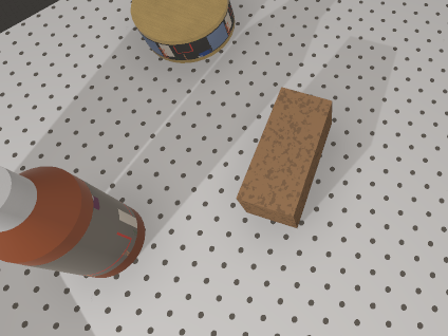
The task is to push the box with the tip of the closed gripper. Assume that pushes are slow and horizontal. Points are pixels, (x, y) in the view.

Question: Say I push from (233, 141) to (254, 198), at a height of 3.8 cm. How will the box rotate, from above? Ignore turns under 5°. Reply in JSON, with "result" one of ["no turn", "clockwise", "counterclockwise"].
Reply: {"result": "counterclockwise"}
